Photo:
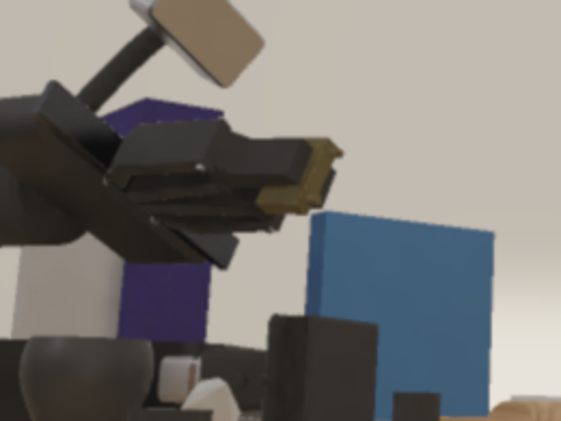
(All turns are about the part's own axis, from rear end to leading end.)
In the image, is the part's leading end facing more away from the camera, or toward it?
Toward
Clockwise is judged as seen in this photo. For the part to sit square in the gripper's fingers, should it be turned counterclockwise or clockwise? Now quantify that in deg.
0 degrees
